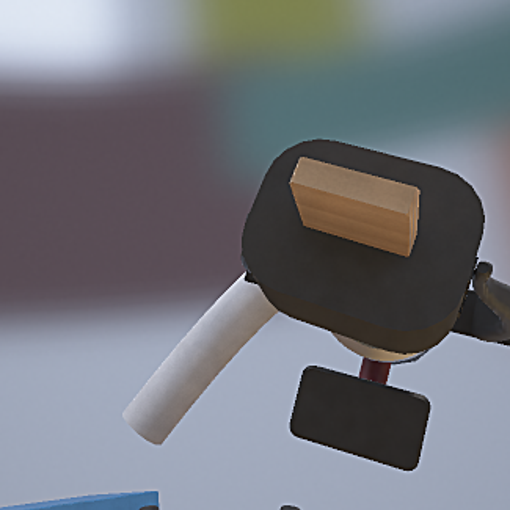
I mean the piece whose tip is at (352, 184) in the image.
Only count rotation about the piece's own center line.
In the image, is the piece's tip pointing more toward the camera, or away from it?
toward
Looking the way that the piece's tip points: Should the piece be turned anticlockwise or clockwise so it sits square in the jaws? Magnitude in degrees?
clockwise, 5°
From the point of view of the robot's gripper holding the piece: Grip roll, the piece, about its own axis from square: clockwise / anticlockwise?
anticlockwise
